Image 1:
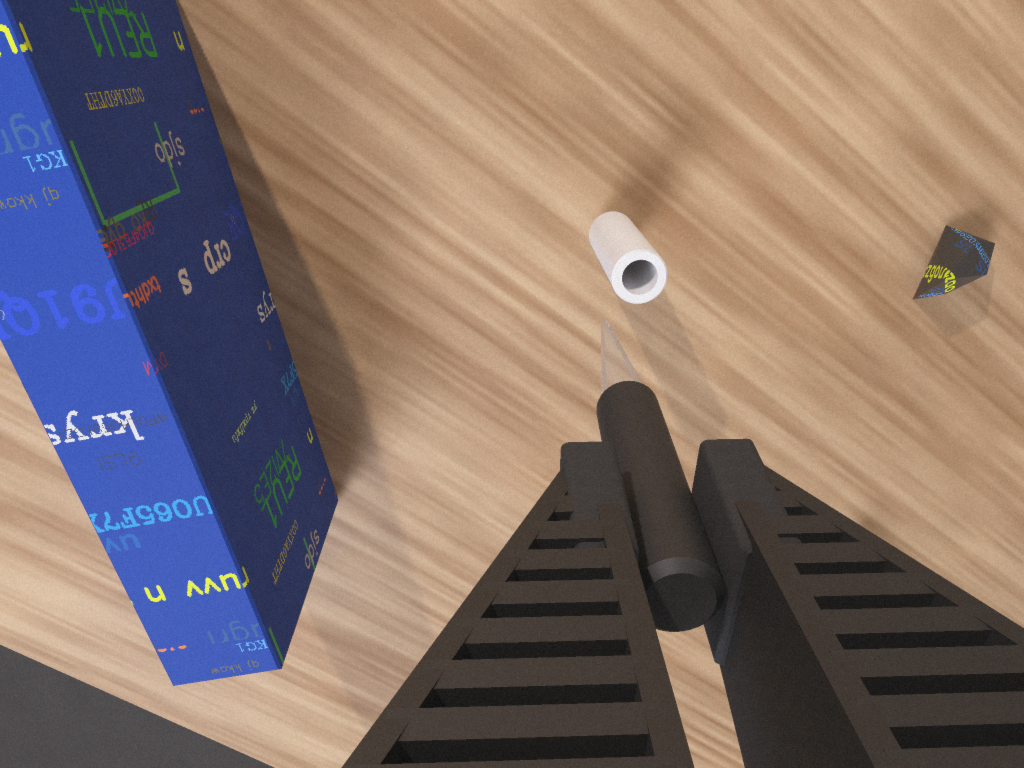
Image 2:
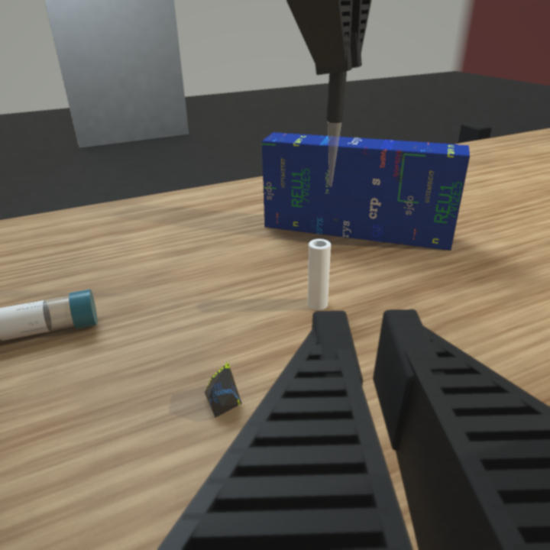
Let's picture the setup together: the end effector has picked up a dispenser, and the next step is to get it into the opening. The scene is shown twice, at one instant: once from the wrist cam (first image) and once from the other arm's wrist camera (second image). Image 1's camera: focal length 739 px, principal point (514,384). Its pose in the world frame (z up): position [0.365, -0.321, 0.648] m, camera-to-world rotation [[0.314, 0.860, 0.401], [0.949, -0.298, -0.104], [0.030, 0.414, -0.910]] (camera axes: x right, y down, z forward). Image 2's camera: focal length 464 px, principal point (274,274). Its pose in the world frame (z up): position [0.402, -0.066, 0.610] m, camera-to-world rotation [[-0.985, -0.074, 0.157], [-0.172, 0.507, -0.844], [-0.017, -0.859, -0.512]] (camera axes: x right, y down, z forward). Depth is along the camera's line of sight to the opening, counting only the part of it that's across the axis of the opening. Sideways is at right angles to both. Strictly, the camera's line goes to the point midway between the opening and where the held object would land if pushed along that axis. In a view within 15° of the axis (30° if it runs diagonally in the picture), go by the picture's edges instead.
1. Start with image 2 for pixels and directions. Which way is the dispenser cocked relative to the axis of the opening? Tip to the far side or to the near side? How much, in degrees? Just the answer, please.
3 degrees to the near side
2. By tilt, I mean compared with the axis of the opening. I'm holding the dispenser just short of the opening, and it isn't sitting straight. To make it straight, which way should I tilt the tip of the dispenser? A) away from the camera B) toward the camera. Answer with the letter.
A
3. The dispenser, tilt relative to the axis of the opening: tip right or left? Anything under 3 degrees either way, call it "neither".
neither
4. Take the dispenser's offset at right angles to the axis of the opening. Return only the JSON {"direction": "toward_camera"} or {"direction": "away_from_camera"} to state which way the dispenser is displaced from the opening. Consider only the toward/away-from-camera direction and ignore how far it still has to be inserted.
{"direction": "away_from_camera"}
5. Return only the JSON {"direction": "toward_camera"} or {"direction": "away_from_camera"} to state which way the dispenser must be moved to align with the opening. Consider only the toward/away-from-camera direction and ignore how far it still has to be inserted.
{"direction": "toward_camera"}
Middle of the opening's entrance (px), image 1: (639,277)
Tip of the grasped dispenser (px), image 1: (604,323)
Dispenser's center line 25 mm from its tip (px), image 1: (619,378)
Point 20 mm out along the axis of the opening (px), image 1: (658,305)
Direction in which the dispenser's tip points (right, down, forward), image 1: [0.02, -0.41, 0.91]
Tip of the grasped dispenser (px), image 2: (330,186)
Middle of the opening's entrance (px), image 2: (319,243)
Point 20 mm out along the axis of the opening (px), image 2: (320,211)
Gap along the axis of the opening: 30 mm
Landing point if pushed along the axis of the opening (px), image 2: (328,235)
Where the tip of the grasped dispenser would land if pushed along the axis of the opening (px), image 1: (585,277)
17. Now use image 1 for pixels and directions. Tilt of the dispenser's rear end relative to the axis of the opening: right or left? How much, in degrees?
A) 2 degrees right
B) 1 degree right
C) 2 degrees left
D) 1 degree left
C
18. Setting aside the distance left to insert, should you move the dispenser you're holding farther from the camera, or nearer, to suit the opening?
Farther
